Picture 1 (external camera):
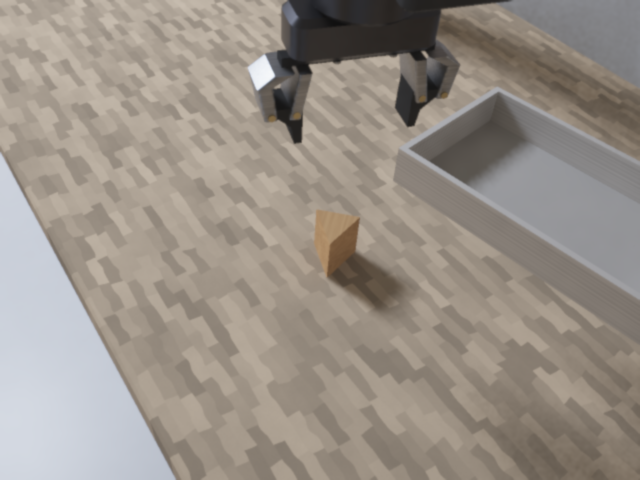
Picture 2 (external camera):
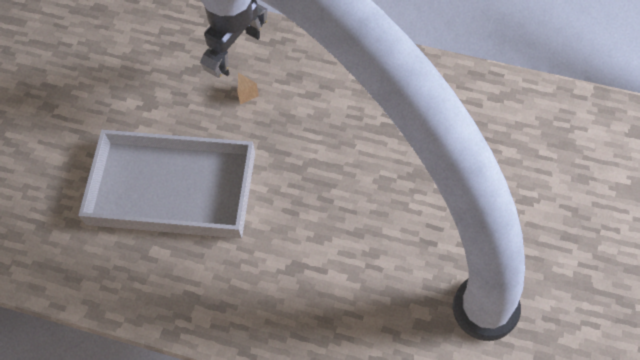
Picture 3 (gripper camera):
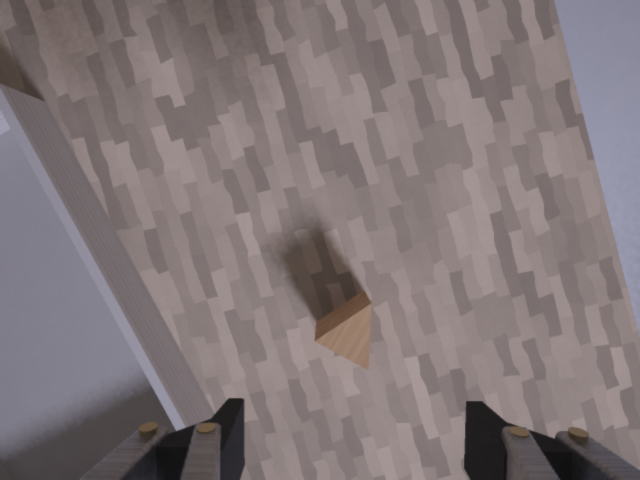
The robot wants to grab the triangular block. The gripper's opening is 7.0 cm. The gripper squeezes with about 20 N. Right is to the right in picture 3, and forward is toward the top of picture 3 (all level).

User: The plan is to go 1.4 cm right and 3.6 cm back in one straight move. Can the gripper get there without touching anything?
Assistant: Yes
